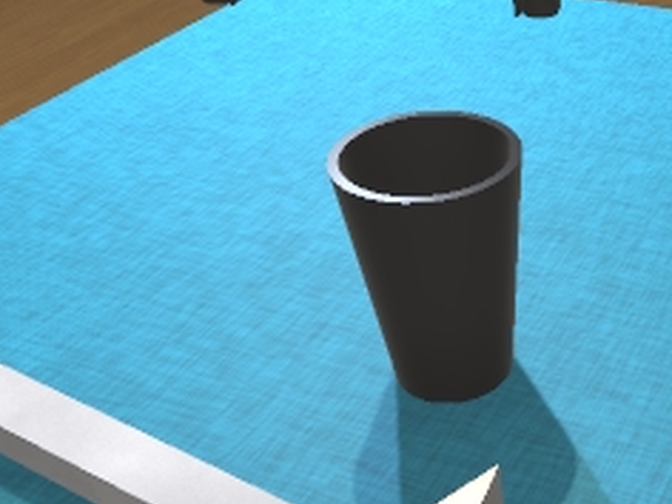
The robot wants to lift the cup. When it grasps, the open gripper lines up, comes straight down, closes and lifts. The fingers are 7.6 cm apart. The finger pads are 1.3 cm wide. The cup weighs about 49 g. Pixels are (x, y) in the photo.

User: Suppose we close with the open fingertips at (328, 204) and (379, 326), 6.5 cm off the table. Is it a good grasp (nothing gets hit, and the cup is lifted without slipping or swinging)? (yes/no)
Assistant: no
